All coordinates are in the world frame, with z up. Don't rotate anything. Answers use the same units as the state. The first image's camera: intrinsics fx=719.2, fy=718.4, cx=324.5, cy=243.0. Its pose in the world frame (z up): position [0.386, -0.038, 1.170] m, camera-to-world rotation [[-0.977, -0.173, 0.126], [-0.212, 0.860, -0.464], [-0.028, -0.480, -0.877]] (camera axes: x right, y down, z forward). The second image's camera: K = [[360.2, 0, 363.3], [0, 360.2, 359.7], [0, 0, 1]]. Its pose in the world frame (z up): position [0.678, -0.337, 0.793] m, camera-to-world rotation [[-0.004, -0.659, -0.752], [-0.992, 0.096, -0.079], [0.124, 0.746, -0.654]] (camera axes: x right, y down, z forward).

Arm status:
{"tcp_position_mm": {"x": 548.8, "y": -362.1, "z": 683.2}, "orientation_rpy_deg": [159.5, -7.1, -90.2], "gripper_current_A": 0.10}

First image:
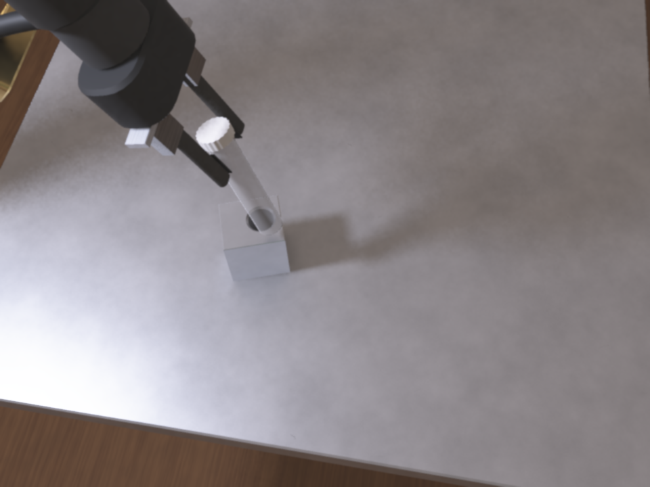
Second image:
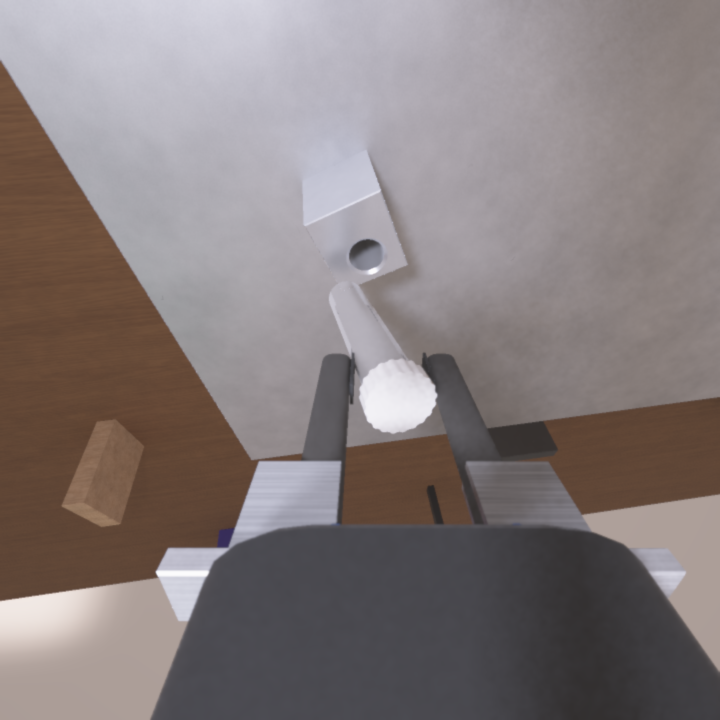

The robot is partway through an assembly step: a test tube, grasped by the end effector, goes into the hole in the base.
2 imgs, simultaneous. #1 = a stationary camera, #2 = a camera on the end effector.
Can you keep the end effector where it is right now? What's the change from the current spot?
{"x": 0.0, "y": 0.0, "z": 0.0}

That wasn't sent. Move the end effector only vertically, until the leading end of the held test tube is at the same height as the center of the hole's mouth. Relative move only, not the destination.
{"x": 0.0, "y": 0.0, "z": -21.2}
